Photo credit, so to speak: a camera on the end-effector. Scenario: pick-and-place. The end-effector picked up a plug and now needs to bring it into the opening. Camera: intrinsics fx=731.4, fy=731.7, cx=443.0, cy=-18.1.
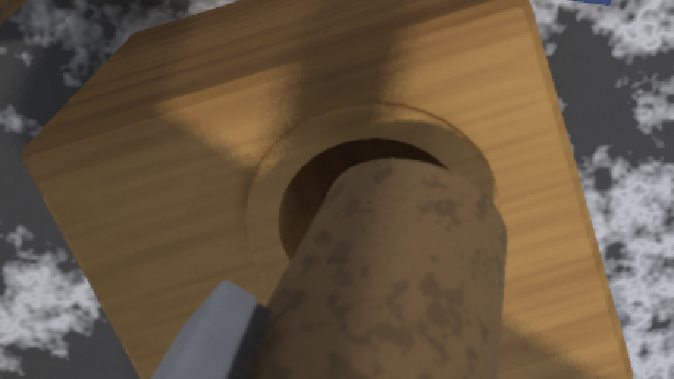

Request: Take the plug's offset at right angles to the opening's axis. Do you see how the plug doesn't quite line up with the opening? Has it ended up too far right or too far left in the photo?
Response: It's ended up too far right.

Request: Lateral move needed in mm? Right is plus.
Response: -5.8 mm

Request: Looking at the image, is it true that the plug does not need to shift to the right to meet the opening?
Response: Yes

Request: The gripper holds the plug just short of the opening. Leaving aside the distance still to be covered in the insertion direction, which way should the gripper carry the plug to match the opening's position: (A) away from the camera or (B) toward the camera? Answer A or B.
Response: A

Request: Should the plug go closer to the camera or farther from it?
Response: Farther

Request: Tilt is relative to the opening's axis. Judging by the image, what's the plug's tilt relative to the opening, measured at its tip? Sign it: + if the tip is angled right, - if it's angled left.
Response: 15°

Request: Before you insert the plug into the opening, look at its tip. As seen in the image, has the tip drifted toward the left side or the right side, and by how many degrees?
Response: The right side, 15 degrees

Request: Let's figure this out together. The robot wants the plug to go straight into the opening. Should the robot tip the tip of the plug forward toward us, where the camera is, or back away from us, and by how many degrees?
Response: Back away from us, 17 degrees.
